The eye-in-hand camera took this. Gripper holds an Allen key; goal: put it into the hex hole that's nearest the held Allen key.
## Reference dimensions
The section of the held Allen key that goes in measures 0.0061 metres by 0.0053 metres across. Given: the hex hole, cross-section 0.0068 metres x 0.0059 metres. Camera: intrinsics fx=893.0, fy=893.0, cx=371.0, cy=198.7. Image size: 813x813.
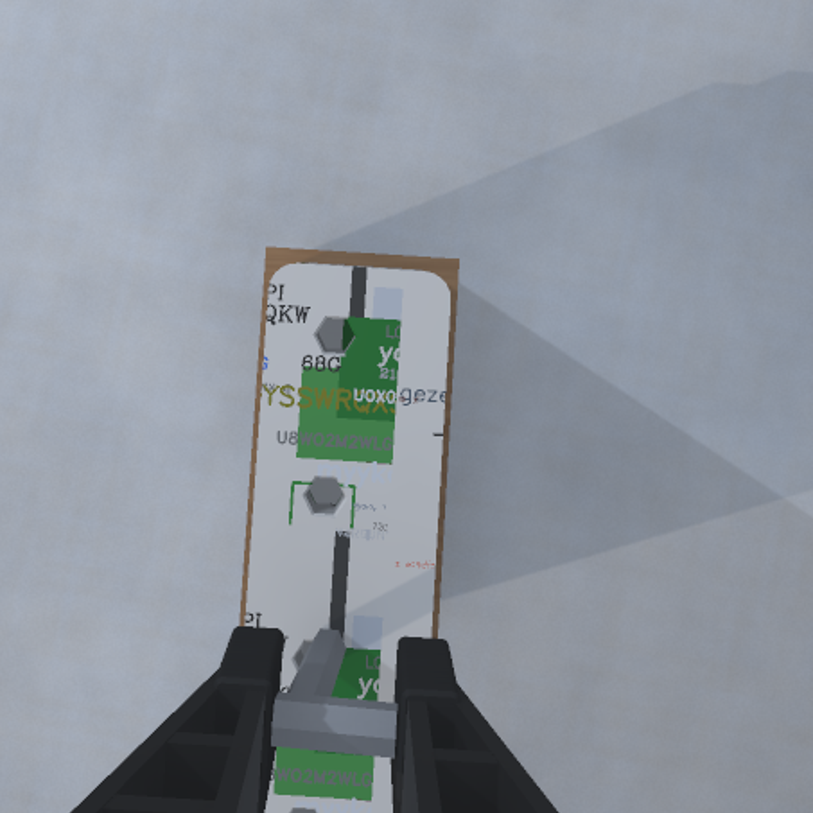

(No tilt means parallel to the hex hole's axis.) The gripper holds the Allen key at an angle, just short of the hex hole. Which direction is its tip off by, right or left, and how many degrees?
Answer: Right, 5 degrees
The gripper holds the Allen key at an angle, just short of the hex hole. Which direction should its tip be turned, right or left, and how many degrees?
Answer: Left, 5 degrees
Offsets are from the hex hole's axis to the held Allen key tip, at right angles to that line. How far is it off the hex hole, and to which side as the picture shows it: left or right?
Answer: 2.0 mm to the right
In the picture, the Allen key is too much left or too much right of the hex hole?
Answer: Too much right
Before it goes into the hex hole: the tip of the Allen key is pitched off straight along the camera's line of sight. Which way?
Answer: Away from the lens
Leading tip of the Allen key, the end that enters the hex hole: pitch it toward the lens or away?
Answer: Toward the lens
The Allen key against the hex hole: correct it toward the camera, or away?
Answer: away
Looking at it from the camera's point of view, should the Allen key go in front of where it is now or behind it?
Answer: behind
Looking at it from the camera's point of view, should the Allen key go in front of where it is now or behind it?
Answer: behind
